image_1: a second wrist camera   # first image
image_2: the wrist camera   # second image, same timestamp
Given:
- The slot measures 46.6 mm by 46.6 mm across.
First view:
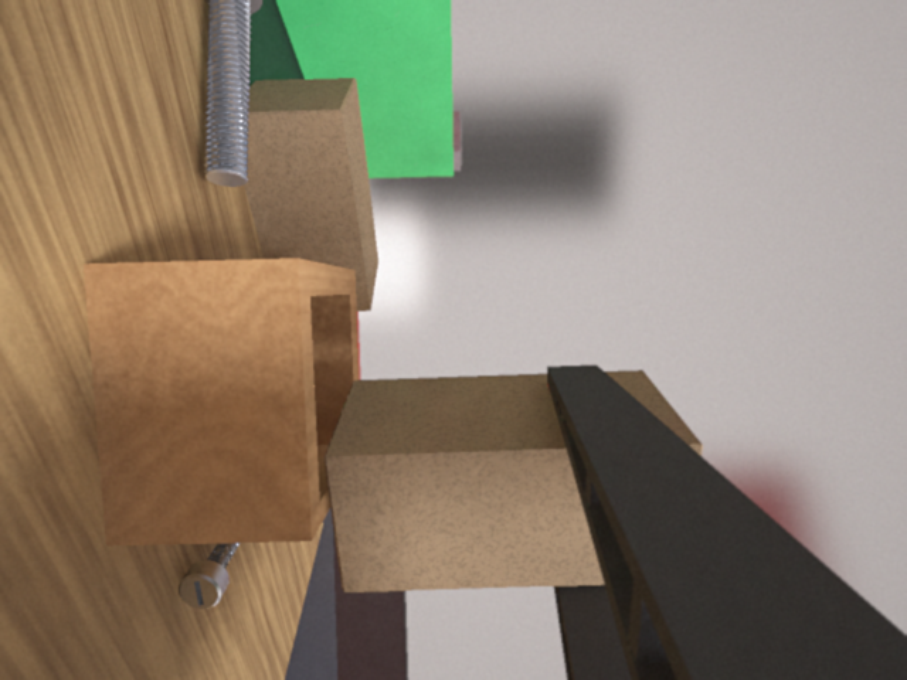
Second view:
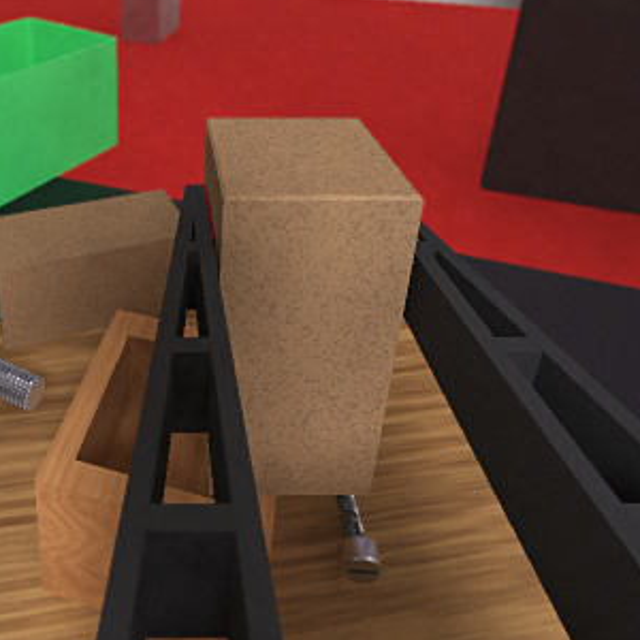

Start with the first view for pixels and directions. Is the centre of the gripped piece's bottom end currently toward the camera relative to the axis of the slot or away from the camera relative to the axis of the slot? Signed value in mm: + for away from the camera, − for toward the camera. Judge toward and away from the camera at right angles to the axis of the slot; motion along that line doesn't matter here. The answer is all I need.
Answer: 7

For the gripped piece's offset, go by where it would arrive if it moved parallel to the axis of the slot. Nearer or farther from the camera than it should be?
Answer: farther

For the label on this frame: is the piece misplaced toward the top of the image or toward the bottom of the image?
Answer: Bottom

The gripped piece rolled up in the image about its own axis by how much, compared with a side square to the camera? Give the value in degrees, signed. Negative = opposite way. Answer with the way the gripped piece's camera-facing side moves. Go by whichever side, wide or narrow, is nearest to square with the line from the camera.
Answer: -35

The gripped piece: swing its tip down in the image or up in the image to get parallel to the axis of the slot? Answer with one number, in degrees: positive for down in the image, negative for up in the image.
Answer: -1

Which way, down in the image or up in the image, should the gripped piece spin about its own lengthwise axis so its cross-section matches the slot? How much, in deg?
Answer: 16 degrees up
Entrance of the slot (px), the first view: (337, 382)
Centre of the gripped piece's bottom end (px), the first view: (347, 478)
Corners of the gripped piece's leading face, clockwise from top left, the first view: (352, 383), (364, 492), (342, 587), (323, 457)
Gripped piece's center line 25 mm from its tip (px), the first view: (439, 475)
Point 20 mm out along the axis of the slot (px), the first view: (412, 381)
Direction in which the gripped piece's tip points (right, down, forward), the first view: [-1.00, 0.04, 0.01]
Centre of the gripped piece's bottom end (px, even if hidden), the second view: (273, 426)
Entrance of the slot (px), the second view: (180, 409)
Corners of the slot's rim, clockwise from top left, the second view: (128, 335), (270, 366), (251, 510), (74, 459)
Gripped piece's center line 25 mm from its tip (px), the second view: (280, 356)
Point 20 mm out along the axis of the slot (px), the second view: (183, 355)
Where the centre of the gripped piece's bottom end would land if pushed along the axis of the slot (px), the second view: (273, 430)
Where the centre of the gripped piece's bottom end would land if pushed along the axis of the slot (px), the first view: (341, 478)
